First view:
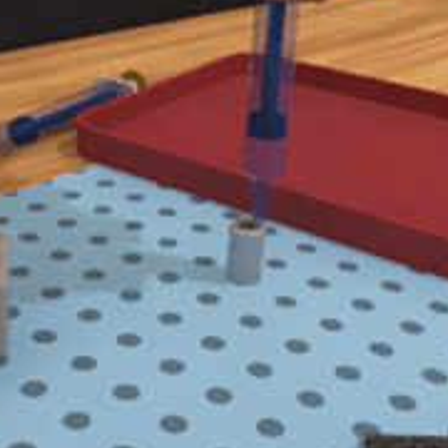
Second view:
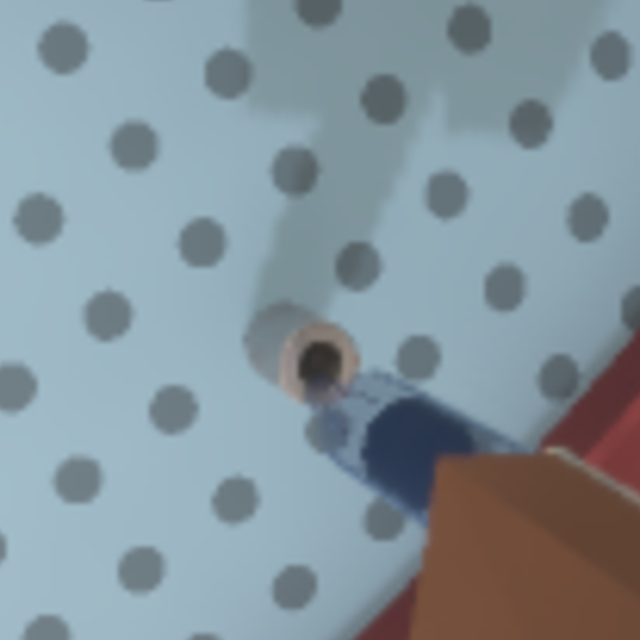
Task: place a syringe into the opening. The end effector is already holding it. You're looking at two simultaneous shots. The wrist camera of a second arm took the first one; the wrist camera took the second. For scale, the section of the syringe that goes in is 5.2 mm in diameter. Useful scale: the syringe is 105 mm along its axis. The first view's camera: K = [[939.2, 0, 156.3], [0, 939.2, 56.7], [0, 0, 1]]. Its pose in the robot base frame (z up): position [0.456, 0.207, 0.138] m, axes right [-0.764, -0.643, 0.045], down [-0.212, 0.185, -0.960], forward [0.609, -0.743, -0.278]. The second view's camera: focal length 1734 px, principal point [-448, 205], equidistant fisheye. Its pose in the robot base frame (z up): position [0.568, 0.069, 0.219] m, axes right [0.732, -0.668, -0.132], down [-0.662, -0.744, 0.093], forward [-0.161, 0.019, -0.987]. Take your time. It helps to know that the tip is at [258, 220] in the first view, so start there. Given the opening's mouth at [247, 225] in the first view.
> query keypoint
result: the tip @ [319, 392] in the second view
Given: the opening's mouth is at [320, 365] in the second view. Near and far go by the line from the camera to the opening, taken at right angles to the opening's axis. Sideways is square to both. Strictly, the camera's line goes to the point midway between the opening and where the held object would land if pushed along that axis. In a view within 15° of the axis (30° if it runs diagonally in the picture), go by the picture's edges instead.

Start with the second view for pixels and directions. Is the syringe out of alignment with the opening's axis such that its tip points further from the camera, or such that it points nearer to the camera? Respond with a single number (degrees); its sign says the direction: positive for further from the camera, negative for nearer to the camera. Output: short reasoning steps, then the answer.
Tip at [319, 392]
30 mm back along its center line: [424, 457]
If it were straight, that would be at [401, 449]
The difference has a component of 23.4 px further from the camera
At about 8.43 px/mm, that's 23.4 / 8.43 = 2.8 mm
Its back end leans asin(2.8 / 30) = 5° that way, so its tip points nearer to the camera
Final answer: -5
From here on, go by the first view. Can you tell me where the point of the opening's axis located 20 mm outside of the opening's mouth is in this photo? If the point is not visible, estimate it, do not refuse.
[252, 161]
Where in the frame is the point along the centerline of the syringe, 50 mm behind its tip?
[273, 51]
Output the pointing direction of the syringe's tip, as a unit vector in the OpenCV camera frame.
[-0.06, 0.98, 0.19]
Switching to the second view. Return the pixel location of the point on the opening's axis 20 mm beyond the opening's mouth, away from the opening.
[373, 398]
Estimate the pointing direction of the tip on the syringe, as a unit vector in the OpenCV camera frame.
[0.04, -0.12, 0.99]
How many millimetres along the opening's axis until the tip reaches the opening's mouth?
1.6 mm
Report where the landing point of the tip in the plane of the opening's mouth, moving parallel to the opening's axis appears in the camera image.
[315, 390]
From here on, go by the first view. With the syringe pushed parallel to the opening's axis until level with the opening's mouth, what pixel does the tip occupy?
[258, 225]
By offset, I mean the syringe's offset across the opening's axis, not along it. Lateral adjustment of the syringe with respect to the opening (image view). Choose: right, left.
Left
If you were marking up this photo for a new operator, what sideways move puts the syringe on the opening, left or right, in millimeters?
Left, 3.1 mm
